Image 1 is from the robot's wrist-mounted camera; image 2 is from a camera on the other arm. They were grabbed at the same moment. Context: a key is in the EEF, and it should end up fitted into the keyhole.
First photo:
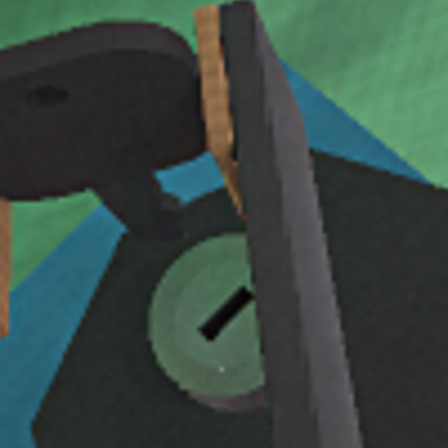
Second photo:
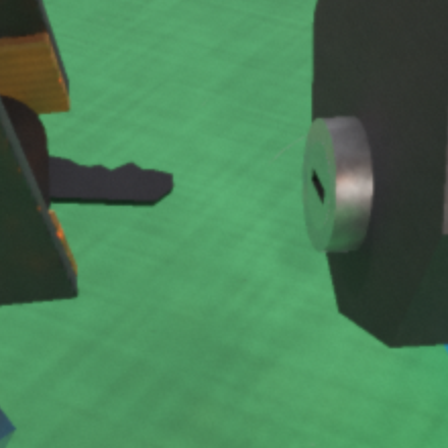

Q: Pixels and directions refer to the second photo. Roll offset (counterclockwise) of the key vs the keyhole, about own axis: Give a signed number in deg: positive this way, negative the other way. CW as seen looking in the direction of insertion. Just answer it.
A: -33
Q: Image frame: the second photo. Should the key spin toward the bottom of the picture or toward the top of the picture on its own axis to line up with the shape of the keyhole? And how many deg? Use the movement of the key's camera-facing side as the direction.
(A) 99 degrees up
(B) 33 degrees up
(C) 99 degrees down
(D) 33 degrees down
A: B
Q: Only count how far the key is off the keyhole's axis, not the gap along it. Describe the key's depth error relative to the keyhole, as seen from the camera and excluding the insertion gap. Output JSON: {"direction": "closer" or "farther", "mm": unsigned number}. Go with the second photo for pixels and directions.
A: {"direction": "farther", "mm": 1.5}
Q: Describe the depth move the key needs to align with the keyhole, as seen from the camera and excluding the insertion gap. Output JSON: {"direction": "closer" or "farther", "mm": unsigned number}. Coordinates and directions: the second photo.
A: {"direction": "closer", "mm": 1.5}
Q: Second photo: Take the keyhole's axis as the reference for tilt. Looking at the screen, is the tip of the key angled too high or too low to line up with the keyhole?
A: Too low
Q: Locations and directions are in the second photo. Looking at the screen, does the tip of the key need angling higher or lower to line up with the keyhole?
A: Higher
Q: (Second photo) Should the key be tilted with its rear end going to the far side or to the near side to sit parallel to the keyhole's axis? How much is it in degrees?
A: Far side, 2 degrees
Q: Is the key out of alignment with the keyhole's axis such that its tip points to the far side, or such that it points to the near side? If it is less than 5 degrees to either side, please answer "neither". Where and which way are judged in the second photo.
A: neither
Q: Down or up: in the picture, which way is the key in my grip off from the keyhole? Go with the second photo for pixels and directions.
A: up
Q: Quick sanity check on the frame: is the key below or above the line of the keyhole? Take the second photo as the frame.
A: Above
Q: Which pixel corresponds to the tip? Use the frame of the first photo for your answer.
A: (174, 232)
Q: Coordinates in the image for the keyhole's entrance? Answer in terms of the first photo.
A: (226, 313)
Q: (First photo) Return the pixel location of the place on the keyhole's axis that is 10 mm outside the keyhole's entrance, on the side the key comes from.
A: (198, 283)
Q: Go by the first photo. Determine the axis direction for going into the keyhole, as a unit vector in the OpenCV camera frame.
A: [0.38, 0.55, 0.74]
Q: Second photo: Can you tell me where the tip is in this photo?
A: (172, 183)
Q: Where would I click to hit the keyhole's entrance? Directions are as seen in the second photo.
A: (318, 186)
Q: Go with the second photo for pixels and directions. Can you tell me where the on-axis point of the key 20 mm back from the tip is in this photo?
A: (38, 177)
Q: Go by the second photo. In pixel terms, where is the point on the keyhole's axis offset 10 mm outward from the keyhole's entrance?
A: (253, 188)
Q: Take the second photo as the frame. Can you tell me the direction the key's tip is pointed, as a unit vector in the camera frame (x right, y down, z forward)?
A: [0.98, -0.01, 0.19]
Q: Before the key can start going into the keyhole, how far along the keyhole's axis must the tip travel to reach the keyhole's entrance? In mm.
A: 22.1 mm
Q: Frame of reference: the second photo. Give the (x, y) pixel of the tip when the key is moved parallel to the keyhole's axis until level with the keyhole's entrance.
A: (315, 177)
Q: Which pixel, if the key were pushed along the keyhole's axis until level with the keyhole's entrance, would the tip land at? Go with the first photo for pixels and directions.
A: (240, 304)
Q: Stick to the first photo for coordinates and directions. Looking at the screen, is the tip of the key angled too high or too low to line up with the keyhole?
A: Too high
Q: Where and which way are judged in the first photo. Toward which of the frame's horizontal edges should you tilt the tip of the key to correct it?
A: Toward the bottom edge
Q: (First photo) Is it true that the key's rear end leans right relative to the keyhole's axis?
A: Yes
